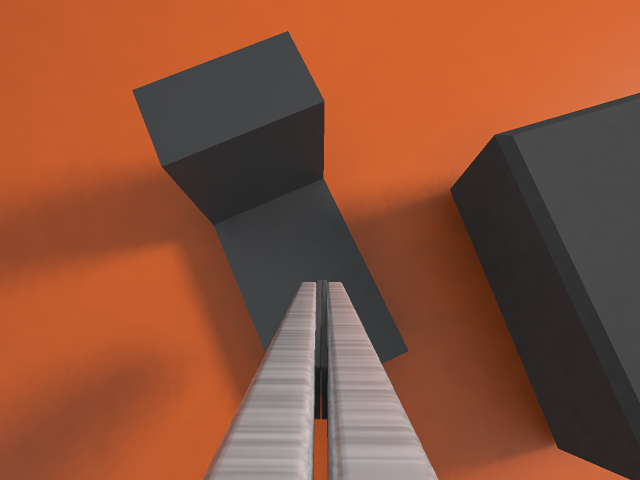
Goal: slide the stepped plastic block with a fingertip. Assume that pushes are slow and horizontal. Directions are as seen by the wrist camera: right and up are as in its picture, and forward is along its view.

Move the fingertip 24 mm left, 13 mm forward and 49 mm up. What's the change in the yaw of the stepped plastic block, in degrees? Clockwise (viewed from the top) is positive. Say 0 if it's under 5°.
0
